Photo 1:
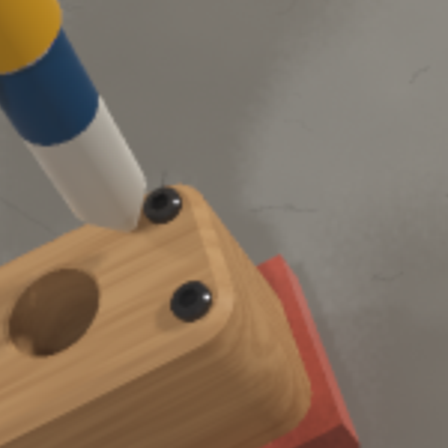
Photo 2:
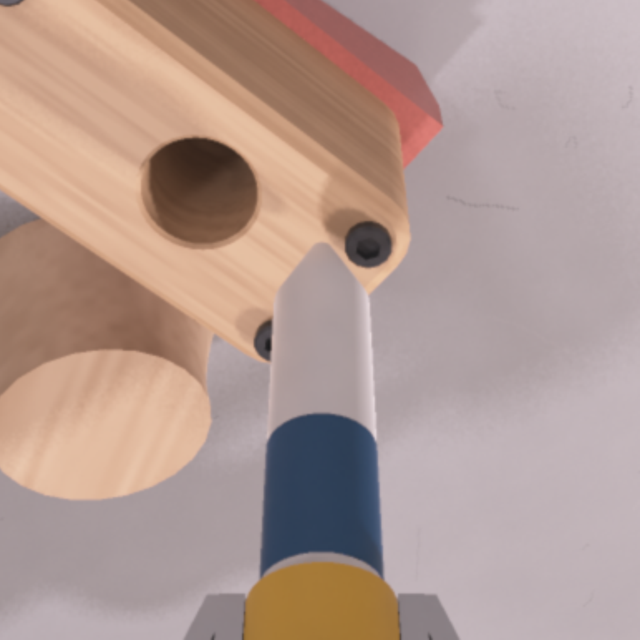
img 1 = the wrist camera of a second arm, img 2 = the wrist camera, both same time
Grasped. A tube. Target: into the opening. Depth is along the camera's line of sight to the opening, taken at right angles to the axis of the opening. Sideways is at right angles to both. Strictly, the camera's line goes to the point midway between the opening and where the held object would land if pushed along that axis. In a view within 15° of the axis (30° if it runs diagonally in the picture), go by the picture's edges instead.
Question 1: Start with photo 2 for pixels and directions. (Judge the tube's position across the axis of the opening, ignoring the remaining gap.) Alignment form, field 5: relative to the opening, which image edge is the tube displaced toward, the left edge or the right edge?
Right edge

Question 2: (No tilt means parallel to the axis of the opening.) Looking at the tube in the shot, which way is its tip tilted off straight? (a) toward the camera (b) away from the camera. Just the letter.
a

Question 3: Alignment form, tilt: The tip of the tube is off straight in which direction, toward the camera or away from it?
The tip is off straight by 10° toward the camera.

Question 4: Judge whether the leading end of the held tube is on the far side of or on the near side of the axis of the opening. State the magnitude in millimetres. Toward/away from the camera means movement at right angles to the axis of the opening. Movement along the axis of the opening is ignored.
2.8 mm to the far side

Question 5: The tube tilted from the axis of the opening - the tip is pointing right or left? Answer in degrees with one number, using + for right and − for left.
-3

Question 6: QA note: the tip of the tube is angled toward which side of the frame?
Left
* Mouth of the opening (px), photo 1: (51, 310)
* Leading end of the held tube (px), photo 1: (127, 224)
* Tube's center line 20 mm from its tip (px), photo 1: (82, 151)
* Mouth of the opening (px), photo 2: (198, 193)
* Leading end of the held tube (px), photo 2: (321, 250)
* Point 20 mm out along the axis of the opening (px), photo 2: (174, 280)
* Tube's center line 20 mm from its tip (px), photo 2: (321, 374)
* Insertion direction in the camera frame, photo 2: [0.02, -0.47, 0.88]
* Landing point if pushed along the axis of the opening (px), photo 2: (322, 235)
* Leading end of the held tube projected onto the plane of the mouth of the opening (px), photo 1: (139, 237)

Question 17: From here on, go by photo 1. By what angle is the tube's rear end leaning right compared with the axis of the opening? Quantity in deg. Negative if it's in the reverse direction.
4

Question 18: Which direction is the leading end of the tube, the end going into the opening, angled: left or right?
left
